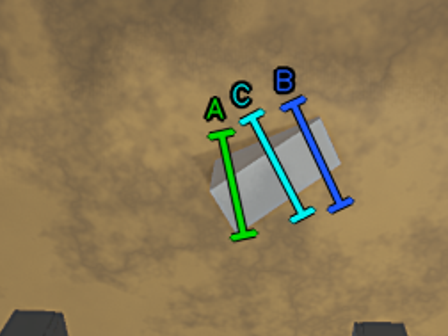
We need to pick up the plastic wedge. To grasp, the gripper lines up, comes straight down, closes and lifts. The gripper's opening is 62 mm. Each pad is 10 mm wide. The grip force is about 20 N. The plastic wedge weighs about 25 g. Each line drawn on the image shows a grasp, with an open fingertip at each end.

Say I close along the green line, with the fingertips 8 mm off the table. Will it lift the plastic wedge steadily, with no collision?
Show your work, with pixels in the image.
Open fingertips: (221, 134) and (243, 235)
Way in: clear.
The fingers overlap it by 22 mm from their tips.
Width at the pads: 30 mm
Once gripped, the pads press on it about 10° from head-on.
Weight: about 25 g
Center of mass: (263, 176), 18 mm horizontally from the middle of where it's gripped
The pads can hold that.
Answer: Yes
